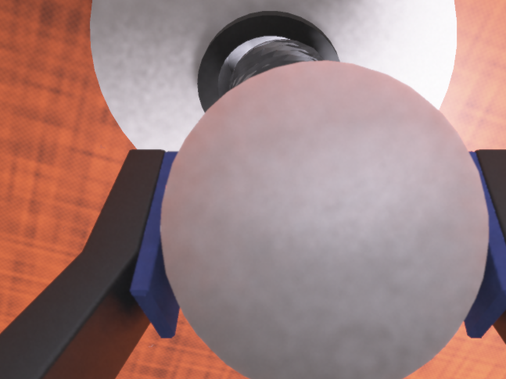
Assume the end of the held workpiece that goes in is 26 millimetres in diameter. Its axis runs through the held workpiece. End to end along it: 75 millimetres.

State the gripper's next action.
Tilt the held workpiece's back end 6.0 degrees left, pivoting on its leading end. Move the held workpiece 2.3 mm left and 1.9 mm to the far side. Then slide it straight in.
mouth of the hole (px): (271, 88)
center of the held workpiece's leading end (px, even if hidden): (280, 87)
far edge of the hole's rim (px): (270, 135)
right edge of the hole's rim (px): (324, 88)
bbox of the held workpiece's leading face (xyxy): [232, 41, 327, 130]
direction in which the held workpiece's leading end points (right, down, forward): [-0.15, -0.37, 0.92]
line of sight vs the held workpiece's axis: 20.6 degrees
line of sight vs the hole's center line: 20.8 degrees
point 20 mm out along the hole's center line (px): (270, 120)
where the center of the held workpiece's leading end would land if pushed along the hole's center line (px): (280, 81)
